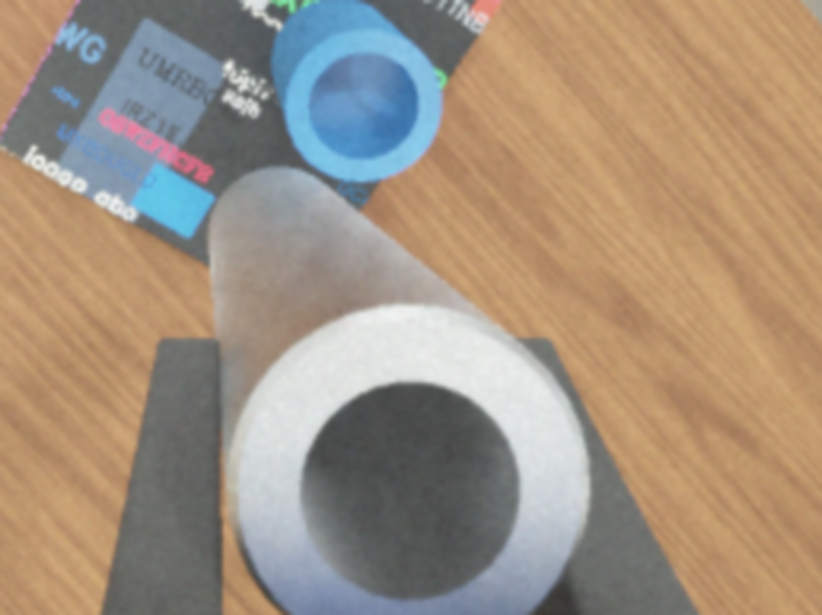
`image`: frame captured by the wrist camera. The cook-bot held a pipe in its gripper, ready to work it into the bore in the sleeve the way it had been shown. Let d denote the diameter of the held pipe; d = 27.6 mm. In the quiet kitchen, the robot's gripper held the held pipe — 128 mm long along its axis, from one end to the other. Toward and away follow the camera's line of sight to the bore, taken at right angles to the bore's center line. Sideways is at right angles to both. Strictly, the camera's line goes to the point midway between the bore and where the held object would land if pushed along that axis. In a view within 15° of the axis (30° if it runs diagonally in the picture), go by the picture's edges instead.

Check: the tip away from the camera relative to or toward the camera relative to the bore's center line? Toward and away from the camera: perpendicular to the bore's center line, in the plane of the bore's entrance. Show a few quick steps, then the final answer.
Tip at (278, 237), bore at (363, 106)
Gap along the axis ≈ 61.0 mm
Pushed straight in, it lands at (262, 152)
Its miss has a component of 6.3 px away from the camera
Scale that way ≈ 3.82 px/mm
Offset = 6.3 / 3.82 = 1.6 mm
Answer: Away
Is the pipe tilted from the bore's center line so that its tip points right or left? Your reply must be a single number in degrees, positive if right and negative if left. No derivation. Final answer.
-5
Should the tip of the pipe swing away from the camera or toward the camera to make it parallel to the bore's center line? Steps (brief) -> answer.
If it were straight, the pipe would be seen about 21° from end-on
It's seen about 10° from end-on
Its back end leans 21 - 10 = 11° toward the camera, so its tip points away from the camera
Answer: Toward
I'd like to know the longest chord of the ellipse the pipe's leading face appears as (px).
140 px
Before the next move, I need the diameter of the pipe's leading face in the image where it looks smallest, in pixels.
138 px
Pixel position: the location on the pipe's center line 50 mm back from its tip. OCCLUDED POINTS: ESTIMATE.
(304, 286)
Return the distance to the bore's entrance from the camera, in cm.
26.7 cm
